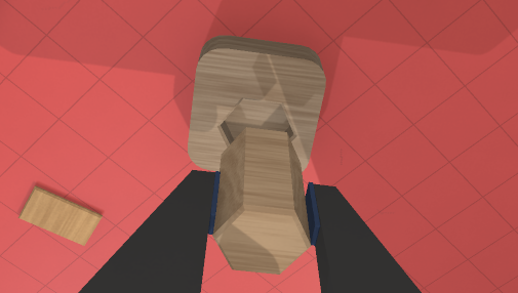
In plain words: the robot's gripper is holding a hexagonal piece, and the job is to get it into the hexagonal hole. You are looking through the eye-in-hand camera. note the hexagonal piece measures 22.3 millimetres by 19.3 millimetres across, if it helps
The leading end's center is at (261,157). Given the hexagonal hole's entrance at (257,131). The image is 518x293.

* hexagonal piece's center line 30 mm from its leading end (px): (262,236)
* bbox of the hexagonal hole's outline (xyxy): [222, 100, 292, 159]
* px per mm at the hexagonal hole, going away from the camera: 2.8
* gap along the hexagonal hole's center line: 14.0 mm
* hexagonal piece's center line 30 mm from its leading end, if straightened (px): (262,232)
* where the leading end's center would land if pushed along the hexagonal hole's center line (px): (260,131)

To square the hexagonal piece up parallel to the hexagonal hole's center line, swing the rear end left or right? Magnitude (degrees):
0°

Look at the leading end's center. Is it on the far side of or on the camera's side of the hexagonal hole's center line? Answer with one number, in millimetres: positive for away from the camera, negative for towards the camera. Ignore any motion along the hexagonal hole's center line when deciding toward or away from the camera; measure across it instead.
0.0

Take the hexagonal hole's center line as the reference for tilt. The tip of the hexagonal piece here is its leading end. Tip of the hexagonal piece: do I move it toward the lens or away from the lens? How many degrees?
Away from the lens, 2°

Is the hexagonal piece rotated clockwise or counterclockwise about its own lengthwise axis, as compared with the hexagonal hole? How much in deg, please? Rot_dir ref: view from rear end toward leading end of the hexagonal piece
0°
